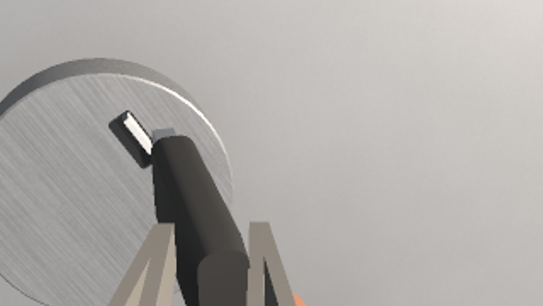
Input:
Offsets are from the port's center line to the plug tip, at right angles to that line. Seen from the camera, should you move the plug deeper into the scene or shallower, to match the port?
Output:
Deeper
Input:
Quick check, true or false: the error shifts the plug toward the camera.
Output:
True
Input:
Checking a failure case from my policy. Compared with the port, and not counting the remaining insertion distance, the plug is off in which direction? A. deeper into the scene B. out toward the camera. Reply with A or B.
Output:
B
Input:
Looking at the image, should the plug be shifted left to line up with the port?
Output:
Yes
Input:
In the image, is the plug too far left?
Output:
No
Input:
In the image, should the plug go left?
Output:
Yes
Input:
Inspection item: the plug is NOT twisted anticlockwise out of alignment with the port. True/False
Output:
True
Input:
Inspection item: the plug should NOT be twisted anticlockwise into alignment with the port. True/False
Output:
False
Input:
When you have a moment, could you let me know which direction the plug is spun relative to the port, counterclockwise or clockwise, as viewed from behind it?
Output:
Clockwise
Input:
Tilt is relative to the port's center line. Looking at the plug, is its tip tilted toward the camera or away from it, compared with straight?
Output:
toward
